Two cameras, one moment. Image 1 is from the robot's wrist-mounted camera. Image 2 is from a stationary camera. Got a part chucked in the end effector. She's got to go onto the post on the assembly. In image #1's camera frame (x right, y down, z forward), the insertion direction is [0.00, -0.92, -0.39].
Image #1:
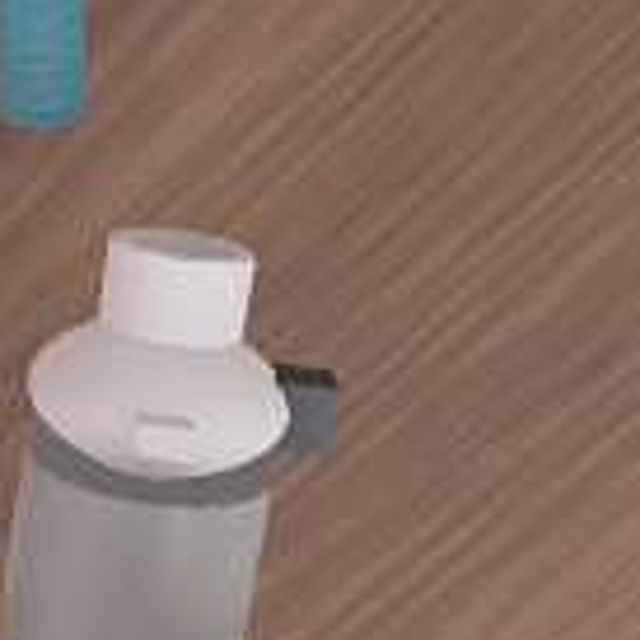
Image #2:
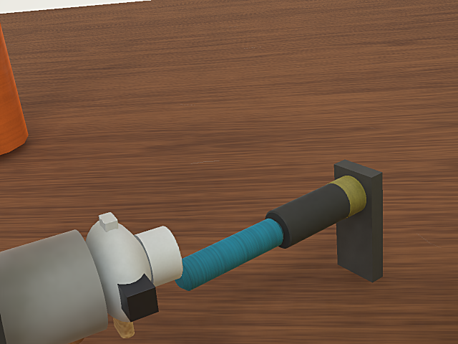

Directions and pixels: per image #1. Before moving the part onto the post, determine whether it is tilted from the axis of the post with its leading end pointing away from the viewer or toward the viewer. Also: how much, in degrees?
2° away

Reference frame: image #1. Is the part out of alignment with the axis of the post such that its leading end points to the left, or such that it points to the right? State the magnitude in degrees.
8° right

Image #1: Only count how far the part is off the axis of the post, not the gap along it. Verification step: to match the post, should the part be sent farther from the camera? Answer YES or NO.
YES

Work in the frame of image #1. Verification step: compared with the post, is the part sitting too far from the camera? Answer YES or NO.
NO

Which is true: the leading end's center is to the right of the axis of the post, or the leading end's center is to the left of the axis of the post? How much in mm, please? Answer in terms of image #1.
16.8 mm right

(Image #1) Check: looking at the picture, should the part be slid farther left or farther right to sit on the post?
Farther left
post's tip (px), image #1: (39, 123)
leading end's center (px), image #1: (183, 244)
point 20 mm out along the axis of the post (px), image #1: (43, 280)
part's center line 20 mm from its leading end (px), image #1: (156, 413)
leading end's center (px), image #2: (171, 251)
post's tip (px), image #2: (178, 278)
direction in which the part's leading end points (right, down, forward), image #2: [0.87, -0.25, 0.41]
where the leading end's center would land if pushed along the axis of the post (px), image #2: (198, 239)
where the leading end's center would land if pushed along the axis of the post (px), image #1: (184, 154)
